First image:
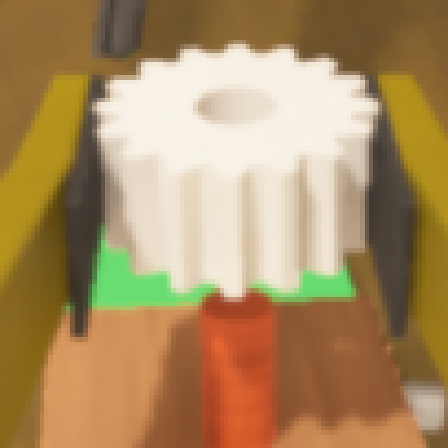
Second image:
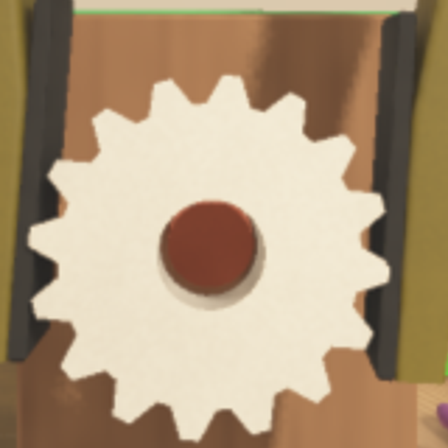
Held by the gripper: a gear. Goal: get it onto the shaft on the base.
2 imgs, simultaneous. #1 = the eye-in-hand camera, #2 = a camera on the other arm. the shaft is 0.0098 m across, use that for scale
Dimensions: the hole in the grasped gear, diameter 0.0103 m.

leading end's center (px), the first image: (237, 217)
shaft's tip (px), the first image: (237, 303)
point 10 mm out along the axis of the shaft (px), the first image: (236, 232)
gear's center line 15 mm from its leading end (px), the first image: (235, 110)
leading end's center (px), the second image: (209, 246)
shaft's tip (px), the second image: (210, 244)
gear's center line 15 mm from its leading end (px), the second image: (211, 254)
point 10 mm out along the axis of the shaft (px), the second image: (210, 261)
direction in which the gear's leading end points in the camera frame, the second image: [-0.10, 0.12, 0.99]
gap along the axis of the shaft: 13.1 mm
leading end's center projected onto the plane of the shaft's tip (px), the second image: (209, 225)
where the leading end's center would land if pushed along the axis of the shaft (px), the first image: (239, 311)
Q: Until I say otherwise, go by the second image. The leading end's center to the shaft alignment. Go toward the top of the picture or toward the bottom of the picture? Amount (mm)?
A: down, 2.2 mm
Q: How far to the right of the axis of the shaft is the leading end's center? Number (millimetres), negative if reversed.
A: -0.1
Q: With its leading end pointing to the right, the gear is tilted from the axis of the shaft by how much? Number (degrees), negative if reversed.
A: -1
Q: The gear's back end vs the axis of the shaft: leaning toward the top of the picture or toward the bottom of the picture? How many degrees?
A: up, 8°
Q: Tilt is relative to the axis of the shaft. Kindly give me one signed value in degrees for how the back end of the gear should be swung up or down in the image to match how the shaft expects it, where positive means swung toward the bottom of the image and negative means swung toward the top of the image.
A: +8°
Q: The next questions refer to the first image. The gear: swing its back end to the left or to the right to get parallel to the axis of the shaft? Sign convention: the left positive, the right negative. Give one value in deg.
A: 0
